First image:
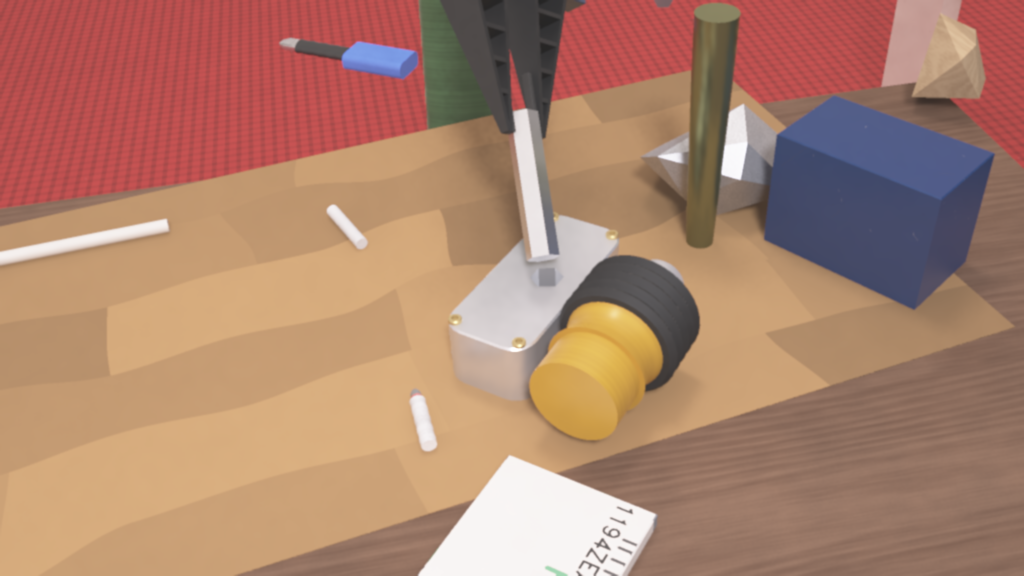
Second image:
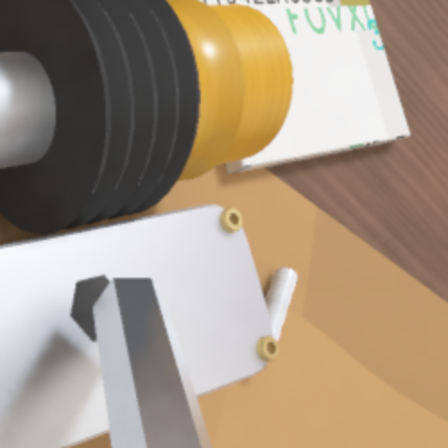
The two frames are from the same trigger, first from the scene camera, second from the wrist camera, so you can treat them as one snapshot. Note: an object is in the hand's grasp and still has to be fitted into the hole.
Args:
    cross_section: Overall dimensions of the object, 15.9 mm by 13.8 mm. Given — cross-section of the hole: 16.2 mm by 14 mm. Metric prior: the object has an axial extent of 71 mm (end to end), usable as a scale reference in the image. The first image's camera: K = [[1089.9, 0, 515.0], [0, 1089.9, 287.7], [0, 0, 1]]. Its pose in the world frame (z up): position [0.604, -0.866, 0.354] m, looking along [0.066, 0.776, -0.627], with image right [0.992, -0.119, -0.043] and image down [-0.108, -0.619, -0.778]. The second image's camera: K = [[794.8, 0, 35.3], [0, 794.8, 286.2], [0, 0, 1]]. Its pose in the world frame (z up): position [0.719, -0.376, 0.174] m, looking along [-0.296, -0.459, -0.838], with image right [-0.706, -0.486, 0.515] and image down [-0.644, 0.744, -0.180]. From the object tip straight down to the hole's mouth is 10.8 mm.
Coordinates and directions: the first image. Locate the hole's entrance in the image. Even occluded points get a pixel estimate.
(546, 277)
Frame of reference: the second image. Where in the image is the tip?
(130, 307)
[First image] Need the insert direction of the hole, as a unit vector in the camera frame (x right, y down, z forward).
[0.04, 0.78, 0.63]
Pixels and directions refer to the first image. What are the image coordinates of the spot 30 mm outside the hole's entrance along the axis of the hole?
(545, 226)
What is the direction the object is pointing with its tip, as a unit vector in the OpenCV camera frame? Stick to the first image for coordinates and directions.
[0.14, 0.98, -0.16]
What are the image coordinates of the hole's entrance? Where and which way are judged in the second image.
(98, 307)
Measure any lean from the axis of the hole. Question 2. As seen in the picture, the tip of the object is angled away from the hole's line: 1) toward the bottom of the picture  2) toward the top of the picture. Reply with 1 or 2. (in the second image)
2
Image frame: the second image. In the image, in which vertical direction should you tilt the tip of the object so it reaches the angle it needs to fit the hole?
Down
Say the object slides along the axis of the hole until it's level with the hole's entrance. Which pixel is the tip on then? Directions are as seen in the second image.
(100, 315)
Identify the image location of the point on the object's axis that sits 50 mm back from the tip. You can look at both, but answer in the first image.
(528, 156)
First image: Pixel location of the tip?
(543, 258)
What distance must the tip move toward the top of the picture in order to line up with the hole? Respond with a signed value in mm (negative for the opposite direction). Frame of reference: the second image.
2
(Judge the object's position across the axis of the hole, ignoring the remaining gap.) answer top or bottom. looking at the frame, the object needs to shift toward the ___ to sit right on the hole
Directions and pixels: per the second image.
top
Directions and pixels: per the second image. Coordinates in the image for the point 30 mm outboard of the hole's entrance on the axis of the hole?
(189, 283)
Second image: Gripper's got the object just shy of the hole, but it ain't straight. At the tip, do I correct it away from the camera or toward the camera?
Toward
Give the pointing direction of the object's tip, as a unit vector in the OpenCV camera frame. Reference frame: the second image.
[0.00, -0.45, 0.89]
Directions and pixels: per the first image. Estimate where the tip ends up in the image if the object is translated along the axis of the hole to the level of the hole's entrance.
(543, 276)
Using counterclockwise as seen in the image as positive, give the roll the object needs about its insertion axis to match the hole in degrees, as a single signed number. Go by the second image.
7
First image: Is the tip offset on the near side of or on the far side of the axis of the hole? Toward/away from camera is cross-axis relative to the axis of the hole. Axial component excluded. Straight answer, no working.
far side
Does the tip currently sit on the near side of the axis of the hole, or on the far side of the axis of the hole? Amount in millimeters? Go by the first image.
far side, 1 mm
